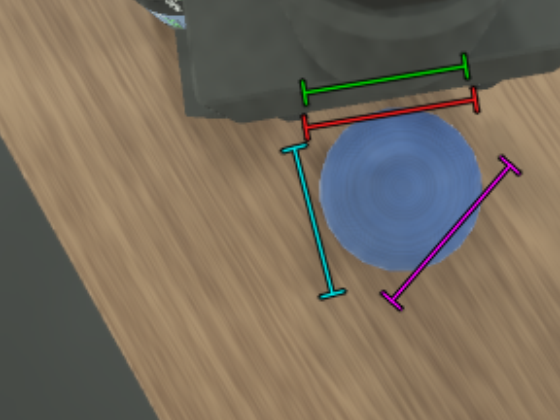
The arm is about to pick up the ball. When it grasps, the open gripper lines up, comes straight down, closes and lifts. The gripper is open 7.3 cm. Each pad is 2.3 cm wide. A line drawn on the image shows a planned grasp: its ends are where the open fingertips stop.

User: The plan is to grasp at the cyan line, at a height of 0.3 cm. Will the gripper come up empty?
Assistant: Yes
